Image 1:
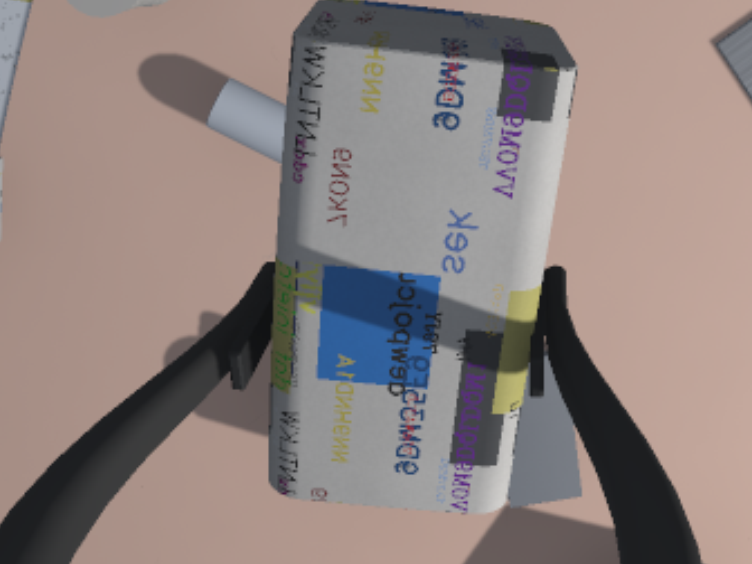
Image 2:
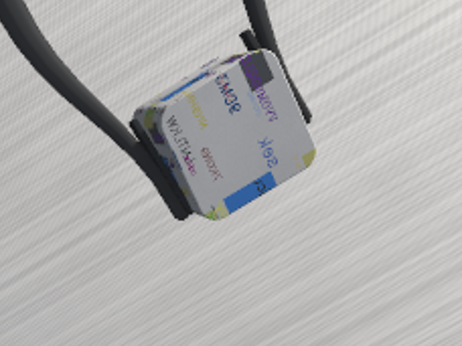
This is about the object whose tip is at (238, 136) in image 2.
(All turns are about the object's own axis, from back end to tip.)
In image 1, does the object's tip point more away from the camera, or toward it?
away
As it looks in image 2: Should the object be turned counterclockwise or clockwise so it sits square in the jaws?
counterclockwise
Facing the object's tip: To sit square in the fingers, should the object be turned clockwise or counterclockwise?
counterclockwise
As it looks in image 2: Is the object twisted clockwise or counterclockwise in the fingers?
clockwise
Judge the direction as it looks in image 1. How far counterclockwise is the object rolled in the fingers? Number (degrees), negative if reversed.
+6
